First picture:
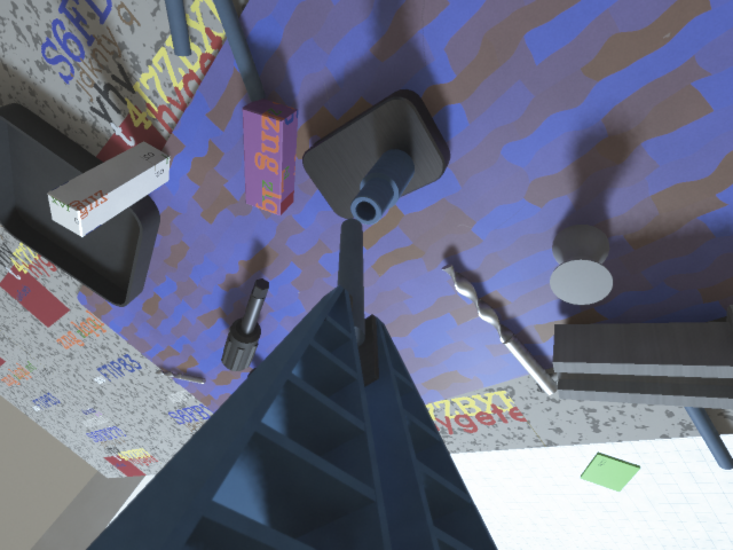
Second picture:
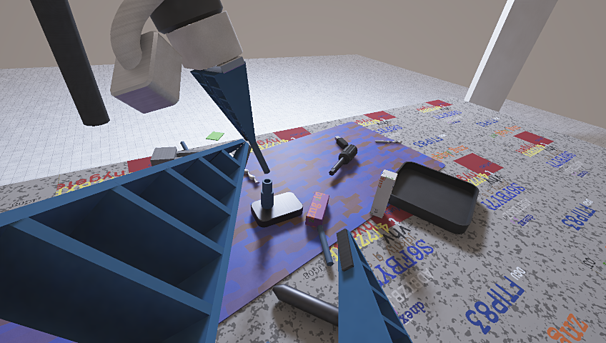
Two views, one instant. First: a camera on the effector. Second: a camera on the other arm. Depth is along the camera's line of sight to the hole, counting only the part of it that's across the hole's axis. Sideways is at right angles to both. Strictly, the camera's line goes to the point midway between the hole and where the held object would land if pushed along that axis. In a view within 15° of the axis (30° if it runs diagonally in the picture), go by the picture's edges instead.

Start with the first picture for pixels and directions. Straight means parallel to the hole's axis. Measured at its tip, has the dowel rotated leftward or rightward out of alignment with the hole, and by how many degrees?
Leftward, 16°
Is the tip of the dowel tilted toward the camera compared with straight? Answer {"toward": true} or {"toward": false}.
{"toward": false}
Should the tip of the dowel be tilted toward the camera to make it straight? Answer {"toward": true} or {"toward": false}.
{"toward": true}
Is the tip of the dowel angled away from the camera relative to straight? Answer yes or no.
yes
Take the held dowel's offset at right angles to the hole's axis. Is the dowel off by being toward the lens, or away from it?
Toward the lens, 0.8 mm.
